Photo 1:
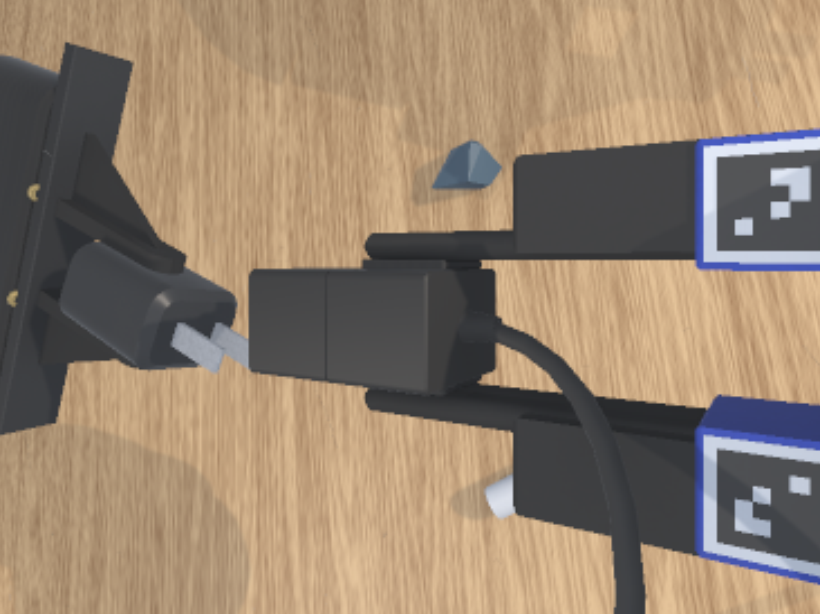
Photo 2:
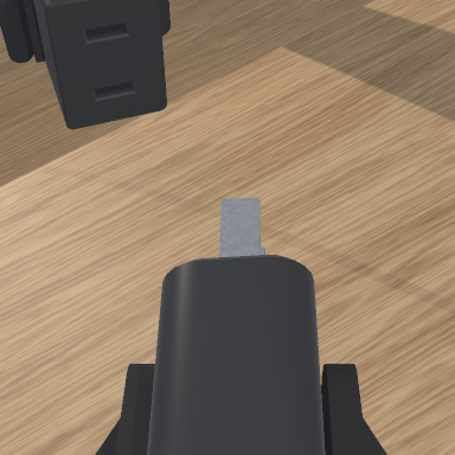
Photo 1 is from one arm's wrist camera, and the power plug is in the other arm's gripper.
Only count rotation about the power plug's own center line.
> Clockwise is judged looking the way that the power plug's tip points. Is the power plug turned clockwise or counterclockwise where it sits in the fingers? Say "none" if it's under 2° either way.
counterclockwise
